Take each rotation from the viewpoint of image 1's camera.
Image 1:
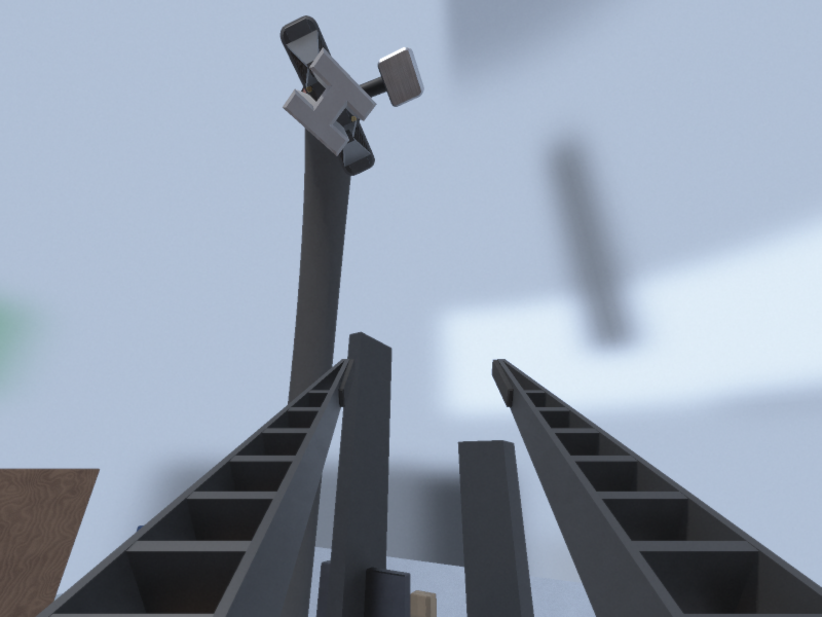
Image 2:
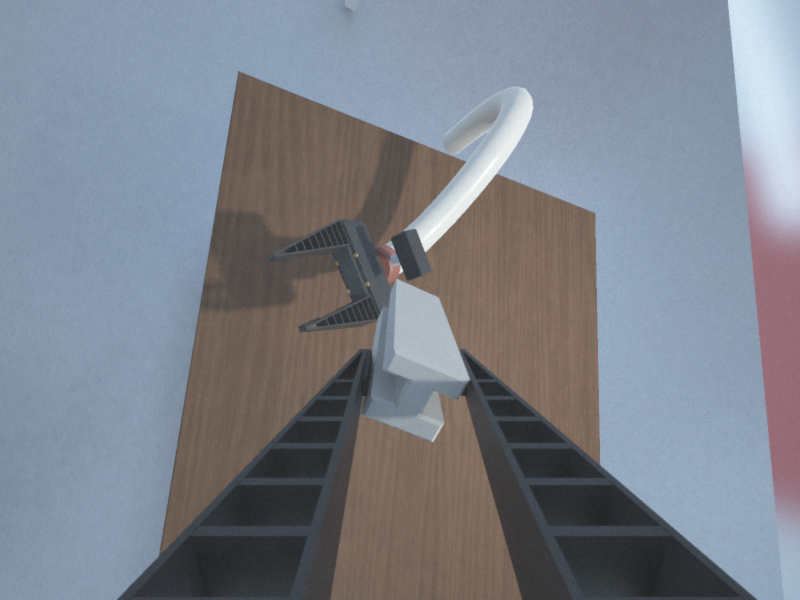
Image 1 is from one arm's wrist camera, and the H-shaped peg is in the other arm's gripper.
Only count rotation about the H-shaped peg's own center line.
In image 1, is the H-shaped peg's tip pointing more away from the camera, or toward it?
toward
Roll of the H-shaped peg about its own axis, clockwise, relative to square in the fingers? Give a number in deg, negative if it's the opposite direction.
-24.7
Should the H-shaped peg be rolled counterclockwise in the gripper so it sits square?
no
